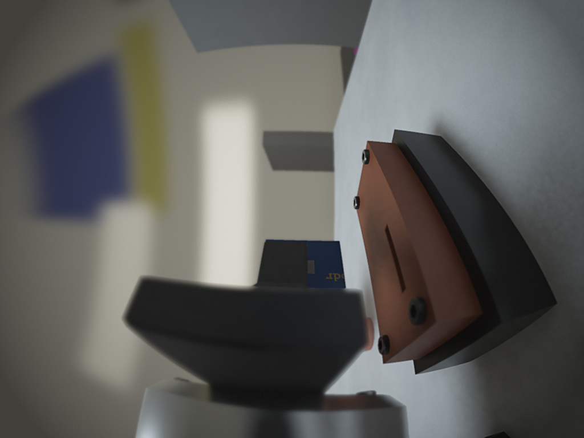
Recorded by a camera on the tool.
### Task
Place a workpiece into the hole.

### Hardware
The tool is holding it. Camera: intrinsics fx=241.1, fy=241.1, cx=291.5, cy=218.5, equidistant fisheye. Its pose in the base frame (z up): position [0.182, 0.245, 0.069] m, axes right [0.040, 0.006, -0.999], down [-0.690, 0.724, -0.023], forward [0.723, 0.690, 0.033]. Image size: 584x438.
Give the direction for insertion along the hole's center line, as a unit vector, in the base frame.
[0.00, 0.00, -1.00]

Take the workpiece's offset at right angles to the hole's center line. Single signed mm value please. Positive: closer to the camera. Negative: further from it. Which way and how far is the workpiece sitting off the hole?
-25.7

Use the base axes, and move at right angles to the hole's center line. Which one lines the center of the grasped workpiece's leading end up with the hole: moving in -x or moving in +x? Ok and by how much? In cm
1.30 cm -x

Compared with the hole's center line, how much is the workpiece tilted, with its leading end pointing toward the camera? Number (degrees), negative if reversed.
-1

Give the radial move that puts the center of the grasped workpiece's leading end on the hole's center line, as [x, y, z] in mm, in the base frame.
[-13.0, -22.3, 0.0]
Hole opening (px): x=394, y=255
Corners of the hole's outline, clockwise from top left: x=386, y=223, x=405, y=288, x=401, y=293, x=384, y=229
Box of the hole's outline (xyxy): [384, 223, 405, 293]
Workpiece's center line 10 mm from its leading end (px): x=317, y=264
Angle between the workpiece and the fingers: 89°
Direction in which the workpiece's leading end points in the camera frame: [1.00, 0.02, -0.02]
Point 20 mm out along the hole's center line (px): x=330, y=255
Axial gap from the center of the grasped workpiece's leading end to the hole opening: 1.17 cm
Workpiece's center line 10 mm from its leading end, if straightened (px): x=317, y=264
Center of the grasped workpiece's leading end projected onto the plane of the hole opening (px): x=370, y=264
